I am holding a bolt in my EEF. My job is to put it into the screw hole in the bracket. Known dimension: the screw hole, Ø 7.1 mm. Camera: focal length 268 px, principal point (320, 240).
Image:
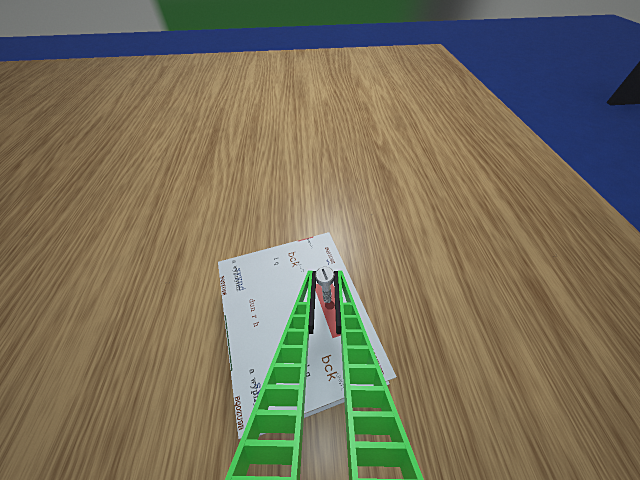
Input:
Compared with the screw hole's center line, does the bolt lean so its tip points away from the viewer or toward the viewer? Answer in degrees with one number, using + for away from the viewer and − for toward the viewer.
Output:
+2
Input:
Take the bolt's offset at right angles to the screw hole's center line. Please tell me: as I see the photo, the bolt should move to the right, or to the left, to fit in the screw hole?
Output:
To the right
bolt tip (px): (327, 299)
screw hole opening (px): (329, 305)
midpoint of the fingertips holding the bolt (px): (325, 274)
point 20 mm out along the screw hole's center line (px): (330, 291)
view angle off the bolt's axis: 24 degrees
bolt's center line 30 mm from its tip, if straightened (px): (327, 277)
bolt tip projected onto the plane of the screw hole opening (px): (327, 302)
